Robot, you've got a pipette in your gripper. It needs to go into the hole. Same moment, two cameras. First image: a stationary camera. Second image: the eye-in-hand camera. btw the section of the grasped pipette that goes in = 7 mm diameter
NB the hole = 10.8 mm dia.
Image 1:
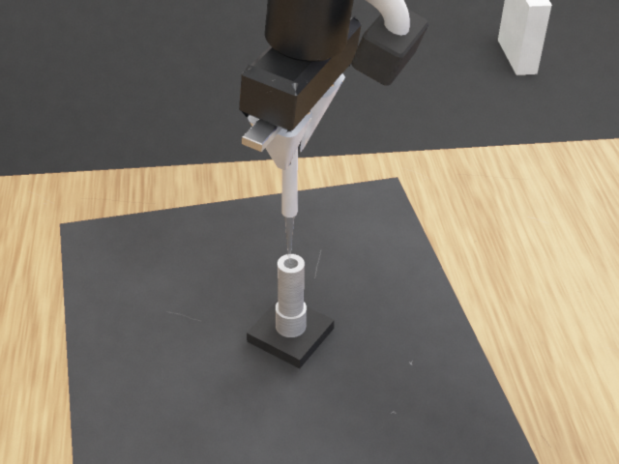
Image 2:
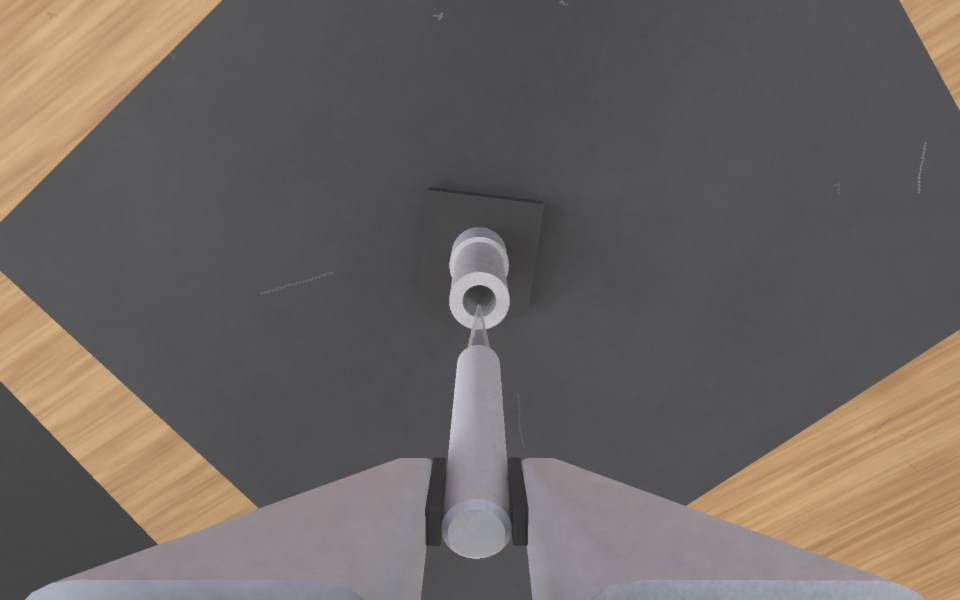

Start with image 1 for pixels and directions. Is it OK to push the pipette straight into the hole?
Yes. It's lined up and straight, so guide it straight in.
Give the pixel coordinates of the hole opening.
x=291, y=263
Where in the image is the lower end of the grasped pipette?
x=289, y=261
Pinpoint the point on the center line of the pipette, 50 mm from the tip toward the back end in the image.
x=289, y=208
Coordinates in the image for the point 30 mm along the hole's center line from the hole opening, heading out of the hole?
x=291, y=232
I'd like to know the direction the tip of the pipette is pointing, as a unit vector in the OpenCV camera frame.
[-0.02, 0.75, 0.66]
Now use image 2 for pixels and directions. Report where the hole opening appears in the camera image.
x=479, y=301
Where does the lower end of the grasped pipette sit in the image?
x=479, y=306
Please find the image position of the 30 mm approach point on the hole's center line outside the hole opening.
x=479, y=334
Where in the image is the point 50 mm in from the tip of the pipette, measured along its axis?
x=478, y=371
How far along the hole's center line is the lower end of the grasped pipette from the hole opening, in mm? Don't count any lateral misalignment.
1.2 mm
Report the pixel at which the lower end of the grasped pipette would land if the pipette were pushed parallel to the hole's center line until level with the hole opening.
x=479, y=305
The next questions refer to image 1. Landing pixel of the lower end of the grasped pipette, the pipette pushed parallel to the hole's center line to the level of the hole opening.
x=289, y=262
